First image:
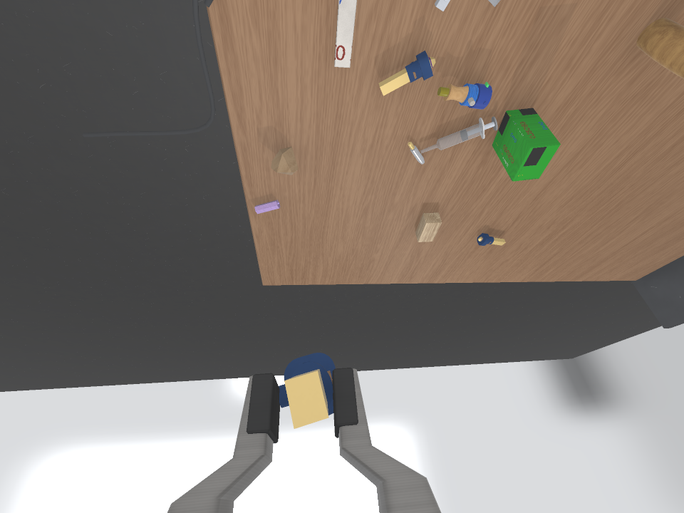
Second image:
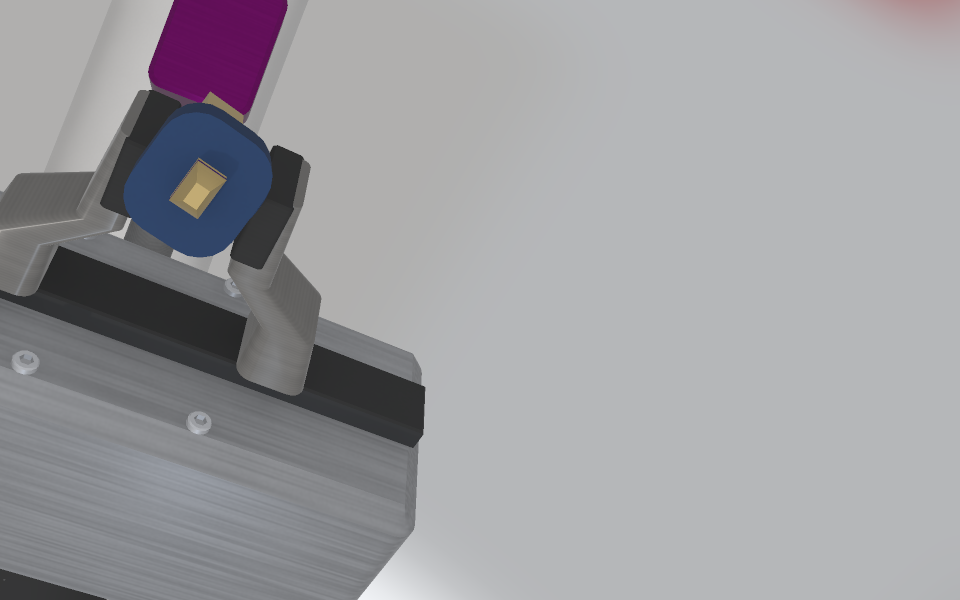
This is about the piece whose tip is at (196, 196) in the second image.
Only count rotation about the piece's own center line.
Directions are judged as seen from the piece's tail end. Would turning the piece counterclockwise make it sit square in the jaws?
No
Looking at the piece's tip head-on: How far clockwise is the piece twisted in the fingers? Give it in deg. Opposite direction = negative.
12
